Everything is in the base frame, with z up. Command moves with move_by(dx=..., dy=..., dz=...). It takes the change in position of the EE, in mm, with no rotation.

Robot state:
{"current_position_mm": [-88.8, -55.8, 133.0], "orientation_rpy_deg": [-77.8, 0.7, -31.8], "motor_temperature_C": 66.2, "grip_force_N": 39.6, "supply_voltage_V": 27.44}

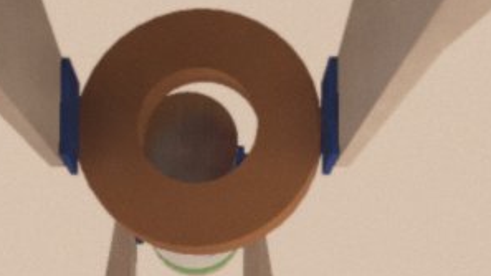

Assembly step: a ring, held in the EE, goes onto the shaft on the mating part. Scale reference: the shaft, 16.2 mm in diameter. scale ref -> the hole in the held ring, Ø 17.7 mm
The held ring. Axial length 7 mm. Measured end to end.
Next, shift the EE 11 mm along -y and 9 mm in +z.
move_by(dx=0.0, dy=-11.0, dz=9.0)
